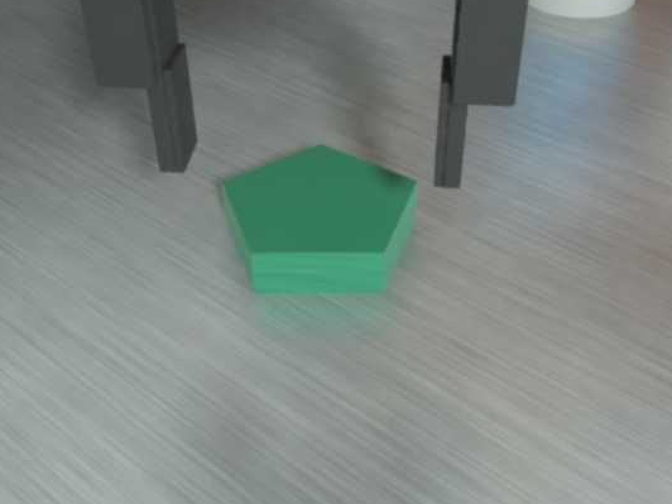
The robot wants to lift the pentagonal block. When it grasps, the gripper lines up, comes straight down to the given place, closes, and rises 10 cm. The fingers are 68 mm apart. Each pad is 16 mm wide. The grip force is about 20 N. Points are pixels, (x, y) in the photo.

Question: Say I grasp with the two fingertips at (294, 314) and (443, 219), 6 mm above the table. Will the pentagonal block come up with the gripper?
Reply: No
